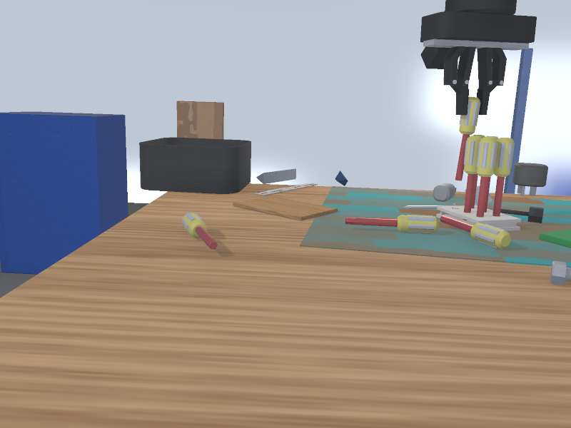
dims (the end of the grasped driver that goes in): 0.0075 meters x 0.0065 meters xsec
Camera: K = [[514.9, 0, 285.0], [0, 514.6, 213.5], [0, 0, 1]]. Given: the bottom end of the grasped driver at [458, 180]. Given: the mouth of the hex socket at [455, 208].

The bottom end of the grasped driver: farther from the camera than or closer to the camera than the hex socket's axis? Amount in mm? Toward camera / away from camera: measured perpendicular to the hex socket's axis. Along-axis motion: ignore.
Hard to tell from this view: somewhere between 8 mm closer and 18 mm farther. A closer look or another angle would help.
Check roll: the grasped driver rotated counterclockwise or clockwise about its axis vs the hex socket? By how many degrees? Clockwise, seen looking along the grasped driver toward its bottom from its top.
Hard to tell from this view: somewhere between 44° clockwise and 24° counterclockwise. A closer look or another angle would help.
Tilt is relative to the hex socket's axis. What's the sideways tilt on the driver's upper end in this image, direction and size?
Right, 3°
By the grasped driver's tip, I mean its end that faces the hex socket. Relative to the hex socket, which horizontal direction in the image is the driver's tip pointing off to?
Left
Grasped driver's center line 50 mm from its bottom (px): [465, 136]
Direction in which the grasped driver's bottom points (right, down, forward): [-0.10, 0.97, 0.20]
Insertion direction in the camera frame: [-0.03, 0.98, 0.21]
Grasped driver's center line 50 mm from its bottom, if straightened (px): [463, 136]
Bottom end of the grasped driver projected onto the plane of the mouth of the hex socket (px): [455, 208]
